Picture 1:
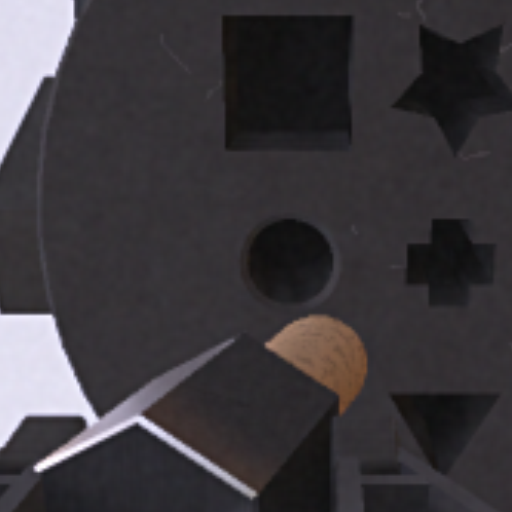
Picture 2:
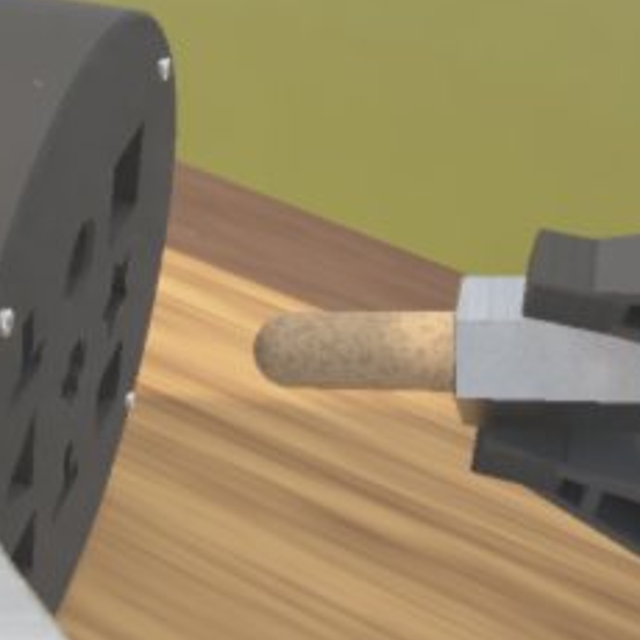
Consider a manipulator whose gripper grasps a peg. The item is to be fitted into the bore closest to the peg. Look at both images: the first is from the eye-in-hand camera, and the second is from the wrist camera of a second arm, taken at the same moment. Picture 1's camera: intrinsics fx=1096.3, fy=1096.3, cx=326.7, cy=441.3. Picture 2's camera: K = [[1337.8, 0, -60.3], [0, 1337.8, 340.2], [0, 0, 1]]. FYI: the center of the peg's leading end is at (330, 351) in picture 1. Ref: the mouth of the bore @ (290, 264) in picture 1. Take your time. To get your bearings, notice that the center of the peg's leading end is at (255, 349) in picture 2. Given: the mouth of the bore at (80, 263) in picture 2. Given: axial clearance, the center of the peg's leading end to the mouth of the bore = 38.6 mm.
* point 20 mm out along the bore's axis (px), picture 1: (287, 289)
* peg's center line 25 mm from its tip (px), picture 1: (281, 402)
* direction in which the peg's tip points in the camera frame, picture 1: [0.27, -0.35, 0.90]
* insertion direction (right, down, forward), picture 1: [0.00, -0.37, 0.93]
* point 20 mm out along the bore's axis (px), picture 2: (174, 284)
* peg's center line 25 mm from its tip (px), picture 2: (385, 351)
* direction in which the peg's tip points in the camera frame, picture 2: [-0.88, -0.01, 0.47]
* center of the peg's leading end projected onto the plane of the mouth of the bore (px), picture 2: (70, 305)
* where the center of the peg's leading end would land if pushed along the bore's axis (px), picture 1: (329, 291)
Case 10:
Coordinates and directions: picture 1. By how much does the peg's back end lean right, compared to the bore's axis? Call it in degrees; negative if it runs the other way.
-16
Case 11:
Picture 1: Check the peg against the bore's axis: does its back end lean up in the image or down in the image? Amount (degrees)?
0°
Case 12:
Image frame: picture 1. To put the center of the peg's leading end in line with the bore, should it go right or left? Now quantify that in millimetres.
left, 7.4 mm
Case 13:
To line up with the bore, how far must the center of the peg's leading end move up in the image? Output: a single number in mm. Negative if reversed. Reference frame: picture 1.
+5.4
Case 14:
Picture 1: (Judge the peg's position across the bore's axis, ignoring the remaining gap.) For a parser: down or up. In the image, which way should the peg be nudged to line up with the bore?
up
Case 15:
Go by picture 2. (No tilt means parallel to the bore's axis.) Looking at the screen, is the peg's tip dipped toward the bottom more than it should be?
Yes
